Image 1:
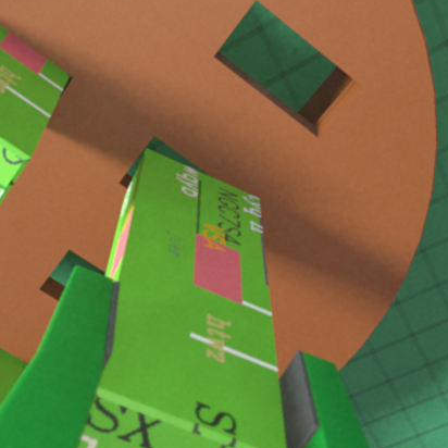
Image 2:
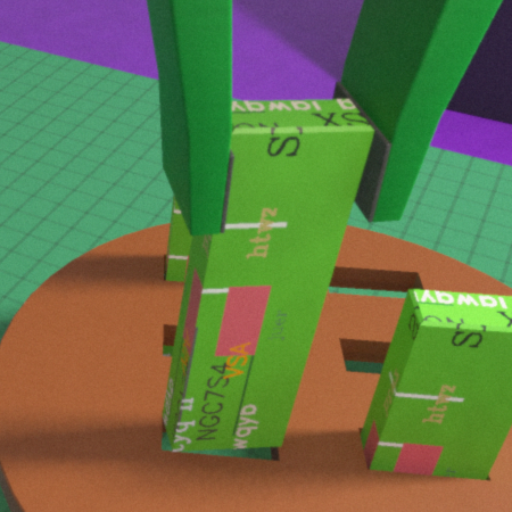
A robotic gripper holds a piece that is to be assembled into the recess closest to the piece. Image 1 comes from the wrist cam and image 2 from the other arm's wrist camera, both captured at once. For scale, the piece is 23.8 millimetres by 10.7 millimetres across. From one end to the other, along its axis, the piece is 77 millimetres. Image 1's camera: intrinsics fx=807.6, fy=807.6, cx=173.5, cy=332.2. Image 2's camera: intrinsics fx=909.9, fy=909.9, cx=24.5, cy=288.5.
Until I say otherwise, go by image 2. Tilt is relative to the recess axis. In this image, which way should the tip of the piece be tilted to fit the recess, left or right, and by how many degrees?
Right, 2 degrees
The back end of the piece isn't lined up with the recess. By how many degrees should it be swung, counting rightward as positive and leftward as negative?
-2°
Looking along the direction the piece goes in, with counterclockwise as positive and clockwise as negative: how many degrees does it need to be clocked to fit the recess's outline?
-12°
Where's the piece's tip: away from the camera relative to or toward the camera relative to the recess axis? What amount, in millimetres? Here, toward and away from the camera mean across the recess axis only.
toward, 1 mm
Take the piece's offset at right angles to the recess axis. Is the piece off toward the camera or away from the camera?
toward the camera
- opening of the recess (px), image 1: [188, 196]
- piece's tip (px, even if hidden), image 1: [191, 195]
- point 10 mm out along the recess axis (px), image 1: [187, 217]
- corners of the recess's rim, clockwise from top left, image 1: [154, 135], [256, 208], [219, 251], [118, 183]
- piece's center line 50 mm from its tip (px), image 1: [182, 333]
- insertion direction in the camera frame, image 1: [0.02, -0.55, 0.84]
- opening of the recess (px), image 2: [219, 434]
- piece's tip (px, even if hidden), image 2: [220, 432]
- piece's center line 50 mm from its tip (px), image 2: [263, 246]
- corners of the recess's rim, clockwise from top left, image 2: [162, 410], [274, 420], [279, 461], [161, 450]
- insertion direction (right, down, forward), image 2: [0.00, 0.78, 0.62]
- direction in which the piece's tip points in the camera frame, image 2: [-0.02, 0.78, 0.62]
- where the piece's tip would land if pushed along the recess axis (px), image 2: [219, 438]
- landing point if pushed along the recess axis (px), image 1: [192, 191]
